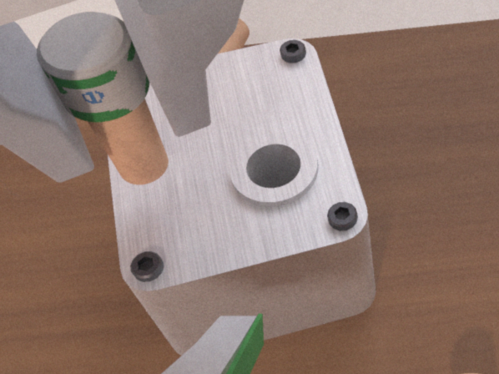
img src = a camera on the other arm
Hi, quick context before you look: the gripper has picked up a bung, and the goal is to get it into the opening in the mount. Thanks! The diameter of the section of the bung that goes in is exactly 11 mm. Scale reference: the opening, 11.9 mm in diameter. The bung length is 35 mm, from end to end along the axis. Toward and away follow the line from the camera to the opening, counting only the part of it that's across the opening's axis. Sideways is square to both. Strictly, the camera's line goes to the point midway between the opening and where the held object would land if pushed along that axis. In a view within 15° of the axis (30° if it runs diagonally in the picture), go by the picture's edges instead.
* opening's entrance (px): (273, 165)
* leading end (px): (143, 164)
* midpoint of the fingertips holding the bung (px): (117, 107)
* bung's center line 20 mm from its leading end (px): (111, 99)
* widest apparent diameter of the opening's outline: 55 px
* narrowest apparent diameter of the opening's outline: 43 px
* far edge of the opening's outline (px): (264, 146)
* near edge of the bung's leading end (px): (149, 183)
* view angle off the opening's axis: 38 degrees
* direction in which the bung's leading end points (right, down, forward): [0.00, 0.52, 0.85]
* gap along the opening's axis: 8.9 mm
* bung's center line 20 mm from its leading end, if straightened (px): (109, 99)
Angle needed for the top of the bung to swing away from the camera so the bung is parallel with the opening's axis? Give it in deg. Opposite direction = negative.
0
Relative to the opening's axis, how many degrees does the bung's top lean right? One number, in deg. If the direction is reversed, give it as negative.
+1
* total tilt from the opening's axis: 1 degree
